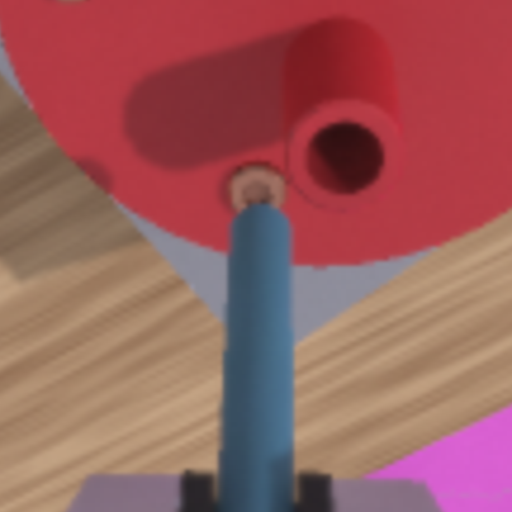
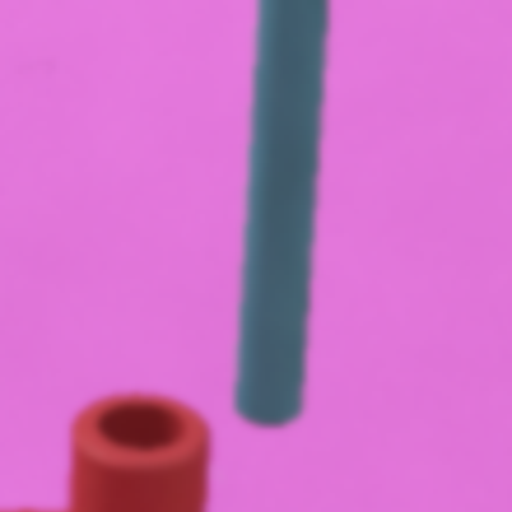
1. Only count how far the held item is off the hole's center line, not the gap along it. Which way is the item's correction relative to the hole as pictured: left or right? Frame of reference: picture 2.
Left
